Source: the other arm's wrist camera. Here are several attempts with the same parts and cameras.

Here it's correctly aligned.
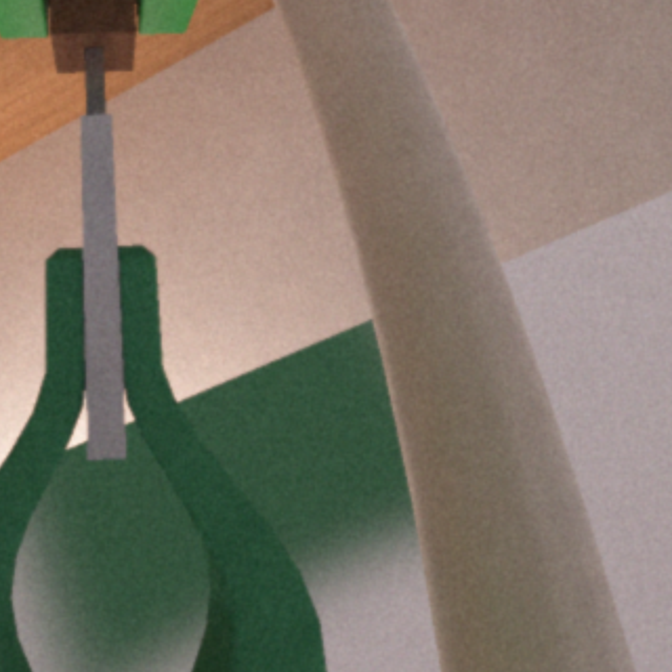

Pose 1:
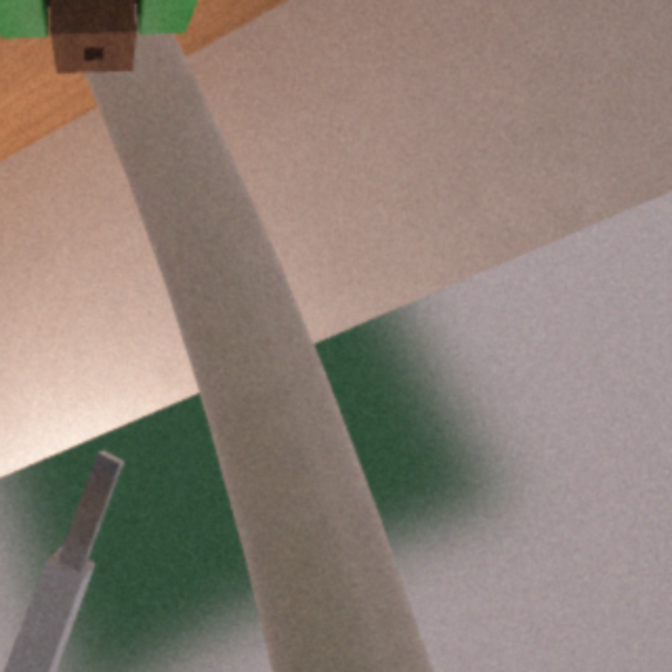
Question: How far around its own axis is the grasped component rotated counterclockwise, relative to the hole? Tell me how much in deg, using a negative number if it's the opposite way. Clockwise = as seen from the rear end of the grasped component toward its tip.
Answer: 8
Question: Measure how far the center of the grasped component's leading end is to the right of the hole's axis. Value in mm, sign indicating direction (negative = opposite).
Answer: 1
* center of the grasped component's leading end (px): (111,456)

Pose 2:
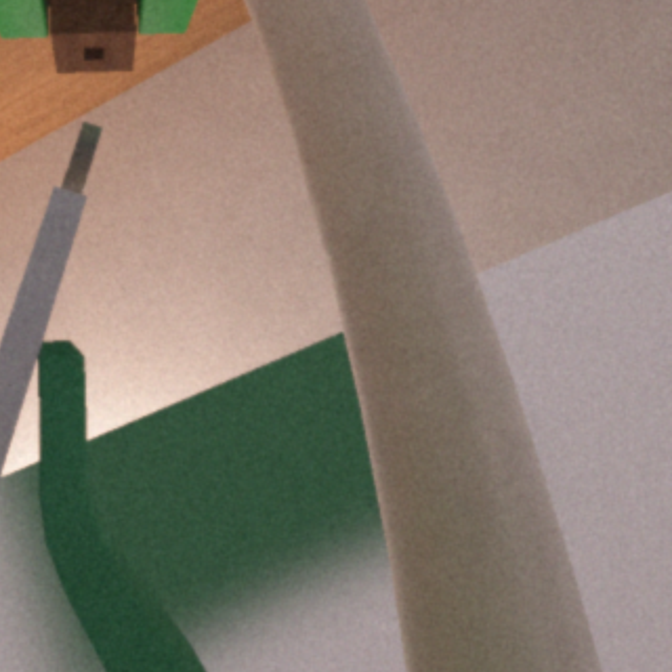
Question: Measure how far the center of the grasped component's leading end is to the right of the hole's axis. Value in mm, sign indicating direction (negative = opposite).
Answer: -1
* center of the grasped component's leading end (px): (91,131)

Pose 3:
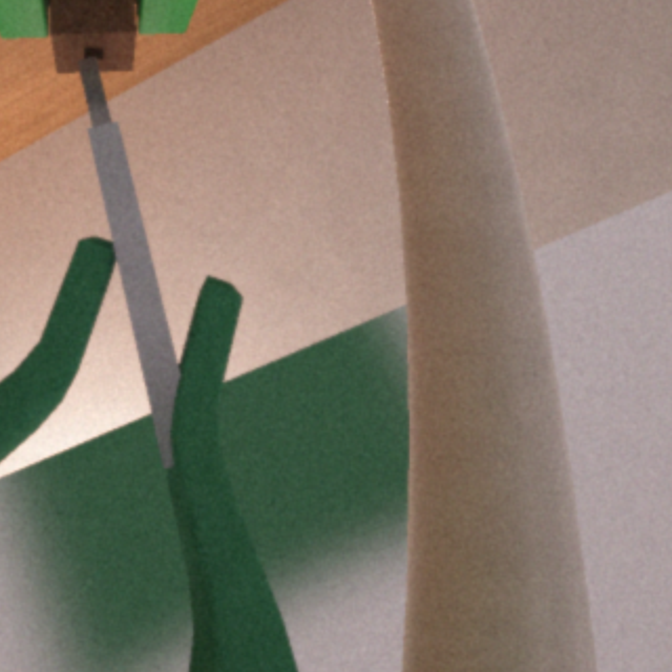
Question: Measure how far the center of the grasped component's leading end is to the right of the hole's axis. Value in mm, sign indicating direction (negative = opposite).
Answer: -1
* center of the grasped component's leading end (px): (87,63)
